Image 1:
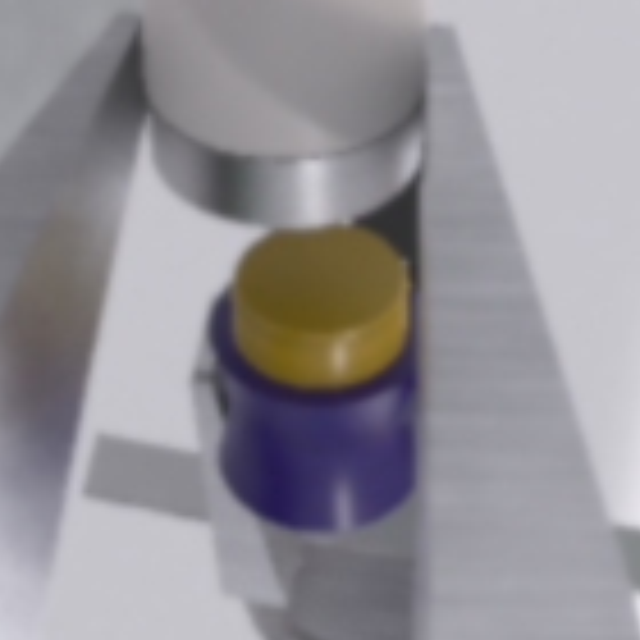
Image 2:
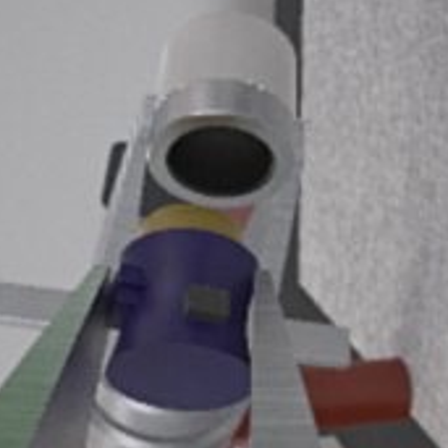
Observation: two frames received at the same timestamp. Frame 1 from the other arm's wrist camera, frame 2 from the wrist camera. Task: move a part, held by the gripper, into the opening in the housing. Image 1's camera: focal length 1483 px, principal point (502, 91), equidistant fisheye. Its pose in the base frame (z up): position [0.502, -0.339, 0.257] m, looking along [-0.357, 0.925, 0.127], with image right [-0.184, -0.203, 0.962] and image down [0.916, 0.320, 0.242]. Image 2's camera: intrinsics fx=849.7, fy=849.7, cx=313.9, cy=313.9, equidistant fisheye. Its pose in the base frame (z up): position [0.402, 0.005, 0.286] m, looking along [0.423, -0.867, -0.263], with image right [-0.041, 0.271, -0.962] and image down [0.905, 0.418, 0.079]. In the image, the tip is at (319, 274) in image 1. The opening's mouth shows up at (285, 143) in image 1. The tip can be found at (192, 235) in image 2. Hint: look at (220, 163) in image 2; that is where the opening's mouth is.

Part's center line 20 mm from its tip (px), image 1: (319, 386)
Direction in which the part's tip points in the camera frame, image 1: [0.08, -0.82, -0.57]
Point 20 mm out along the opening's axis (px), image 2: (215, 238)
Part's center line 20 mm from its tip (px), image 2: (185, 318)
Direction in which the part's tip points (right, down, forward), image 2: [-0.01, -0.86, 0.51]
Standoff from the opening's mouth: 17.5 mm
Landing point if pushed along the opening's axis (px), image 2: (198, 170)
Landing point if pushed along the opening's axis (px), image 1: (320, 162)

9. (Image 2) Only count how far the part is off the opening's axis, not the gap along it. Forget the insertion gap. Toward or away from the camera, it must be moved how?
Toward the camera

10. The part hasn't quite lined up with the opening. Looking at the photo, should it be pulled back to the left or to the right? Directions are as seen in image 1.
It should be pulled back to the left.

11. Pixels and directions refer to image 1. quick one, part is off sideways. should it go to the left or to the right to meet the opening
to the left
